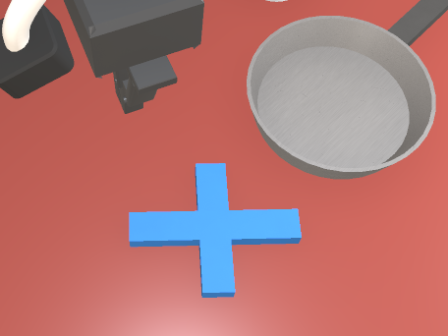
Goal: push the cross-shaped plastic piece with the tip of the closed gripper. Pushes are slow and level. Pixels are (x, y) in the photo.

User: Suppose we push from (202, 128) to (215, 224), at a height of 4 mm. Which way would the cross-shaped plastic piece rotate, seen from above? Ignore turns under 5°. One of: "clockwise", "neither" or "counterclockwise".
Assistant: neither
